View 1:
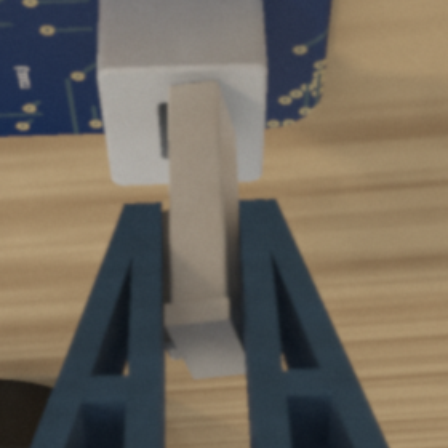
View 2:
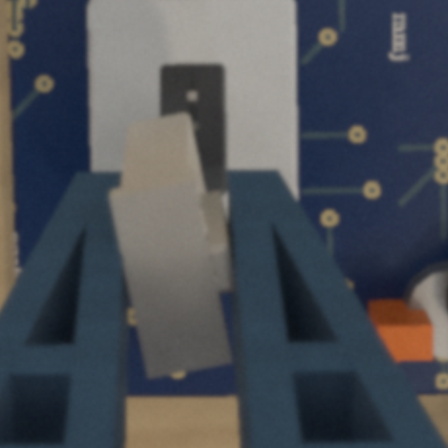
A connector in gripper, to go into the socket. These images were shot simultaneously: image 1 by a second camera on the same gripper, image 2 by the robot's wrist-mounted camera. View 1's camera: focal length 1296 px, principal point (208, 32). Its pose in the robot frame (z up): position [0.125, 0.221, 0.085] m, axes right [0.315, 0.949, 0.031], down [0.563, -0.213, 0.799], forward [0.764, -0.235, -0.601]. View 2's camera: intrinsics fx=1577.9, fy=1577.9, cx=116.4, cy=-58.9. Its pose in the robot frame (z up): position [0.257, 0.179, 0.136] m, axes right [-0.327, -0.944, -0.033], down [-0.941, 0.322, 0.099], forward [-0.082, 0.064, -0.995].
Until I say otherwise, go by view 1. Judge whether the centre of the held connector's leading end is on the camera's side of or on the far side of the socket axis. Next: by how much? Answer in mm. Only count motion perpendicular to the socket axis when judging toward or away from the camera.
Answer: Camera's side, 4 mm
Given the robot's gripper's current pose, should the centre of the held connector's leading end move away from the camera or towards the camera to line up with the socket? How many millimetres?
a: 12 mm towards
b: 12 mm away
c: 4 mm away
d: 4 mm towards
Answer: c
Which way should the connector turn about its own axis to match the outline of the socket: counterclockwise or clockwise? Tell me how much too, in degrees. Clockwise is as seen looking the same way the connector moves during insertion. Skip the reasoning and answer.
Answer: Clockwise, 10°
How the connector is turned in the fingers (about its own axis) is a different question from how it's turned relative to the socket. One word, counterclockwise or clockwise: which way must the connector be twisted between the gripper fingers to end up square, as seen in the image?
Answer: clockwise
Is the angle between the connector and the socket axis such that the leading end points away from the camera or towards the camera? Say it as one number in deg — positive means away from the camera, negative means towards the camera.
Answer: 0
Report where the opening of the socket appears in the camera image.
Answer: (184, 131)
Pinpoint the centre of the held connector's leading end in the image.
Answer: (202, 110)
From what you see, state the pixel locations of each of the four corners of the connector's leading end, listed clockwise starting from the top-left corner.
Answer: (166, 84), (217, 77), (236, 134), (188, 140)
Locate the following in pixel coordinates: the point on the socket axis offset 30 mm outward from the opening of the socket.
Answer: (191, 418)
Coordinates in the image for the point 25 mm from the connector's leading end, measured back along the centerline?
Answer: (210, 347)
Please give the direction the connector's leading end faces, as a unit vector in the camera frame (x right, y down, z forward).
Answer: [-0.03, -0.80, 0.60]
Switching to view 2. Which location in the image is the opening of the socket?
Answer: (193, 130)
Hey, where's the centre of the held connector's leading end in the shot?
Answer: (171, 180)
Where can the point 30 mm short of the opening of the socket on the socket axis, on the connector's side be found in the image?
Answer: (201, 239)
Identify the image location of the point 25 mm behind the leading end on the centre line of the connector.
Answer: (171, 279)
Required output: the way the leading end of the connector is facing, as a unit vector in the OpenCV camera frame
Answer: [0.03, -0.10, 0.99]
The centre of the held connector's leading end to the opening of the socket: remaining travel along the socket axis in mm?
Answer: 0 mm
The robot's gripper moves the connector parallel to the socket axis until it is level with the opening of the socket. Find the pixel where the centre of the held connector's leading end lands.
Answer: (171, 180)
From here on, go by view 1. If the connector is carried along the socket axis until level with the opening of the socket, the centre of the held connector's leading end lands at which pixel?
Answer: (202, 108)
